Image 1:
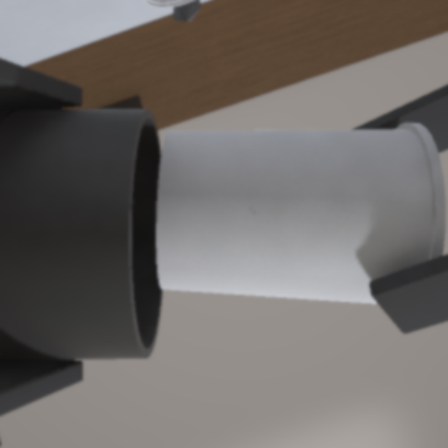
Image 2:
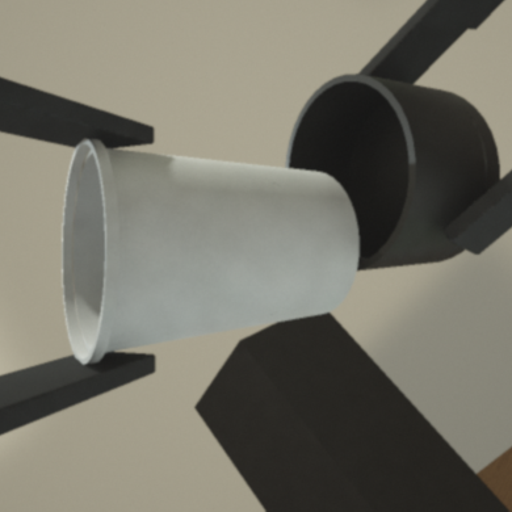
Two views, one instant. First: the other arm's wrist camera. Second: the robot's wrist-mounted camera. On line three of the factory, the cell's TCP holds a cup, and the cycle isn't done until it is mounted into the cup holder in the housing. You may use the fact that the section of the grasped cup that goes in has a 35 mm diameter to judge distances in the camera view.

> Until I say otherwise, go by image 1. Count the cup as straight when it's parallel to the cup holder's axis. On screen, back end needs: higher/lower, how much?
Higher, 2°
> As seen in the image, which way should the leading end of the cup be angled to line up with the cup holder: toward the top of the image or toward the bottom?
bottom
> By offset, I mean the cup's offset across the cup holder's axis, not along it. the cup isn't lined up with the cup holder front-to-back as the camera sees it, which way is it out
back, away from the camera
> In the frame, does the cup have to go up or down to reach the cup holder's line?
It has to go down in the frame.
